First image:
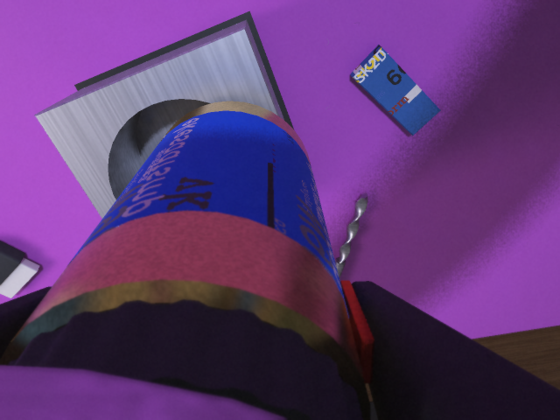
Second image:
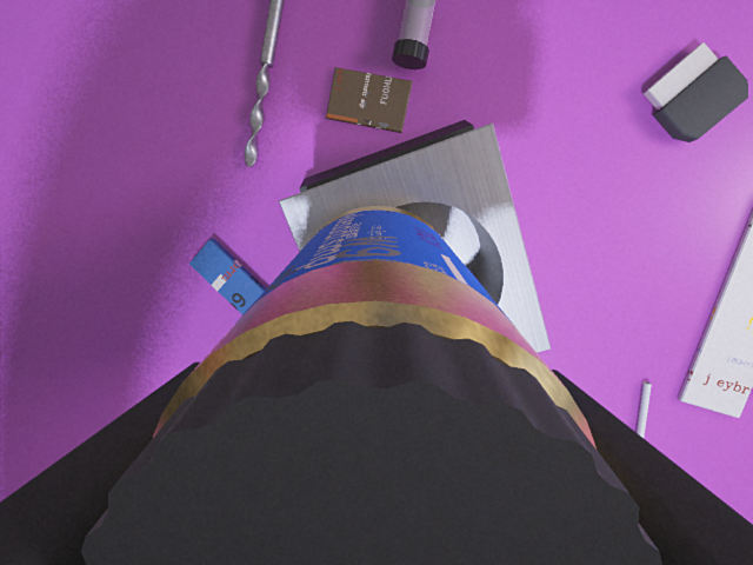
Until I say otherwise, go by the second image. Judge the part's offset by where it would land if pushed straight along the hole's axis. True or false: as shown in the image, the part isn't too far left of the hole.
False
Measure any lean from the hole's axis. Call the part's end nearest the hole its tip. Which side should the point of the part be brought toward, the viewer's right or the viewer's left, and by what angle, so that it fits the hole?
The viewer's right, 2°
